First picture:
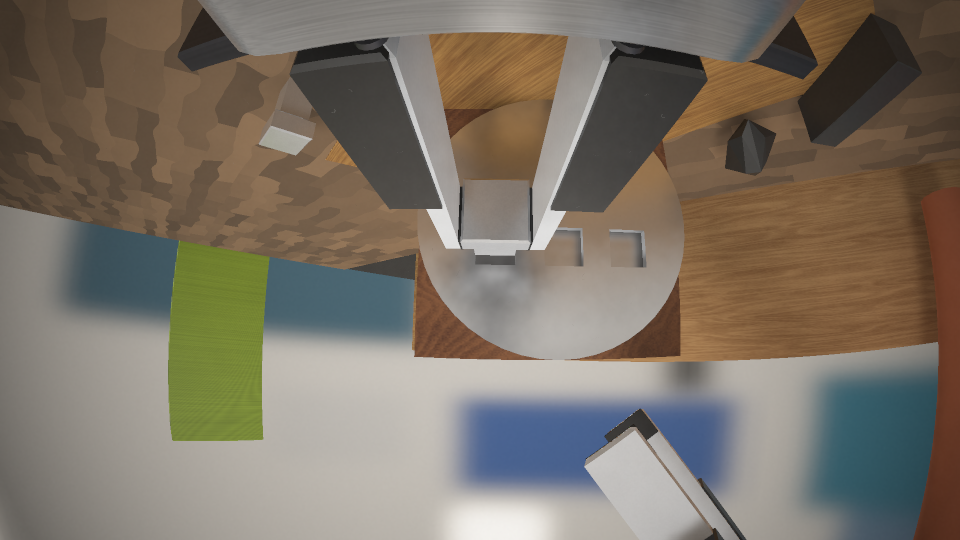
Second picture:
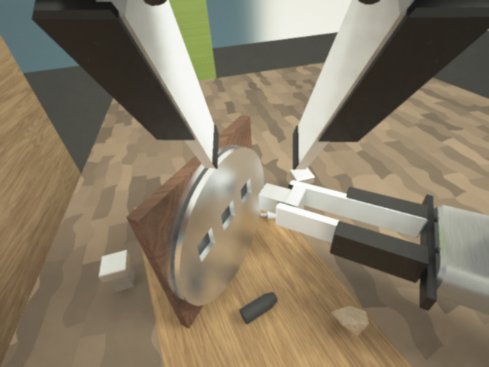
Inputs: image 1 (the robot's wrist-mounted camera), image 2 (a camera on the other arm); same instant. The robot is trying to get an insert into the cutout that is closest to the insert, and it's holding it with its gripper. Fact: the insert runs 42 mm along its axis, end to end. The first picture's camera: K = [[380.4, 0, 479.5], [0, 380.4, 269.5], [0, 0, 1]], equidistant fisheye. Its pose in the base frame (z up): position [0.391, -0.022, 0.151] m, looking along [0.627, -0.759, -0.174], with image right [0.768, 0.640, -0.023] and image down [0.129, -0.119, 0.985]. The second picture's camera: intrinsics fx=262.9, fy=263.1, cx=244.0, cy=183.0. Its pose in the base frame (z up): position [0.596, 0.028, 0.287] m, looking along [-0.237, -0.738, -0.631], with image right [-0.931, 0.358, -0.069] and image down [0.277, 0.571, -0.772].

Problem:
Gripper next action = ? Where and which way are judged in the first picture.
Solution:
It's lined up and straight, so guide it straight in.
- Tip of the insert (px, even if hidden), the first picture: (495, 236)
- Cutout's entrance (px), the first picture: (495, 245)
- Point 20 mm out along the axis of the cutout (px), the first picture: (495, 235)
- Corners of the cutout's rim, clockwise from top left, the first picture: (476, 225), (515, 226), (515, 265), (475, 264)
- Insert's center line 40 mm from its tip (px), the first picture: (495, 210)
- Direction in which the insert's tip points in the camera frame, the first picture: [0.03, 0.18, 0.98]
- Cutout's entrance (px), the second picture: (246, 191)
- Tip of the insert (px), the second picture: (262, 195)
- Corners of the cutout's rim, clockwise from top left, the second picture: (250, 177), (251, 193), (242, 205), (240, 189)
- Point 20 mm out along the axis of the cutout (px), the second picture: (263, 196)
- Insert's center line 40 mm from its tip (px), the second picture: (299, 206)
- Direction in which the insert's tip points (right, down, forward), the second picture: [-0.89, -0.25, 0.39]
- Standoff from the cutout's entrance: 19.2 mm
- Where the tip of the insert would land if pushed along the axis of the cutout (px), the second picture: (246, 191)
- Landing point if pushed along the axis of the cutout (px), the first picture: (494, 245)
